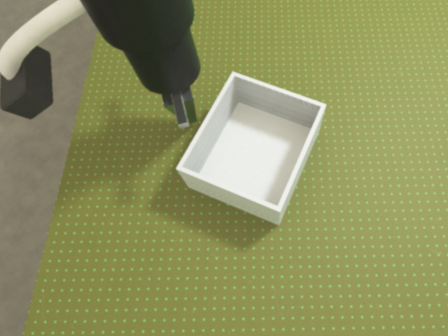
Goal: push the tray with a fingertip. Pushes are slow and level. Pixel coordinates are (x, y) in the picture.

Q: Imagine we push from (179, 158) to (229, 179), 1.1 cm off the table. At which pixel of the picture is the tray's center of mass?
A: (255, 150)

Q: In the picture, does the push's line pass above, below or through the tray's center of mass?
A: Below it

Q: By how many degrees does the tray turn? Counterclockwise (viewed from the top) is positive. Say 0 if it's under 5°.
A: 29
